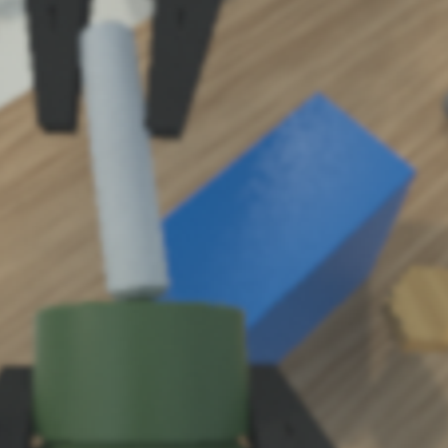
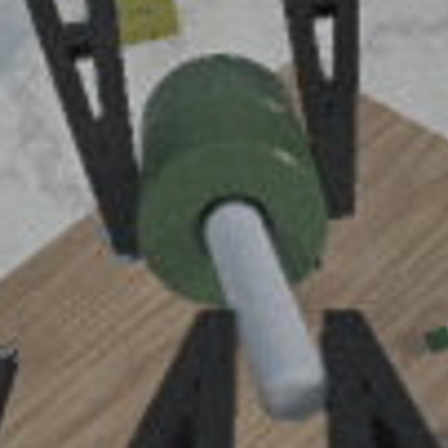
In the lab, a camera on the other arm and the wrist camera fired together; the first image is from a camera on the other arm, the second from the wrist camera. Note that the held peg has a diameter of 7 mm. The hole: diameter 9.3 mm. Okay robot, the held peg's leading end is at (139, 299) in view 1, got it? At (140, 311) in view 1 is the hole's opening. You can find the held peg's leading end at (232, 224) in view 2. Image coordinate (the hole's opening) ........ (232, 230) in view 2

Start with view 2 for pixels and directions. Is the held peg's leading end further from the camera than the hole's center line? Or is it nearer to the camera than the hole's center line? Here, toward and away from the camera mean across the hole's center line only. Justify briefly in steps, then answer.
View 2: tip at (232, 224), hole at (232, 230)
View 1: tip at (139, 299), hole at (140, 311)
Let g be the gap along the axis, d the offset away from view 2's camera, and s the offset to the right in view 2
s ≈ 0.0 mm
In view 2 it looks -0.8 mm out along the axis: 0.51 g + 0.86 d = -0.8
In view 1 it looks 1.4 mm out along the axis: 0.99 g - 0.1 d = 1.4
Solving: g = 1.2 mm, d = -1.7 mm
So: Nearer
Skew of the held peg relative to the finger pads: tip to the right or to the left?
Left
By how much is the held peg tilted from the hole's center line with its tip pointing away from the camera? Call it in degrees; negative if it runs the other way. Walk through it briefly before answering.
Tip at (232, 224)
30 mm back along its center line: (287, 374)
If it were straight, that would be at (251, 374)
The difference has a component of 5.7 px further from the camera
At about 7.7 px/mm, that's 5.7 / 7.7 = 0.7 mm
Its rear end leans asin(0.7 / 30) = 1° that way, so its tip points nearer to the camera
So: -1
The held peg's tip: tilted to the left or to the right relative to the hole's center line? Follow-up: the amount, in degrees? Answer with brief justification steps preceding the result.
Tip at (232, 224)
30 mm back along its center line: (287, 374)
If it were straight, that would be at (251, 374)
The difference has a component of 35.9 px to the right
At about 9.97 px/mm, that's 35.9 / 9.97 = 3.6 mm
Its rear end leans asin(3.6 / 30) = 7° that way, so its tip points to the left
So: 7 degrees left
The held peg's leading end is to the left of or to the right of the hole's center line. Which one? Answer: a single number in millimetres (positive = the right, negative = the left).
0.0
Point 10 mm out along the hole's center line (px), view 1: (139, 228)
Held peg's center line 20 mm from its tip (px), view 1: (119, 136)
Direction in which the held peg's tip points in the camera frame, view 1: [0.12, 0.93, -0.34]
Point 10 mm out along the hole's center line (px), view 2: (238, 273)
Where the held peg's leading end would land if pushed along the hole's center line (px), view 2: (231, 219)
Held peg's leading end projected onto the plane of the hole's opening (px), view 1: (139, 310)
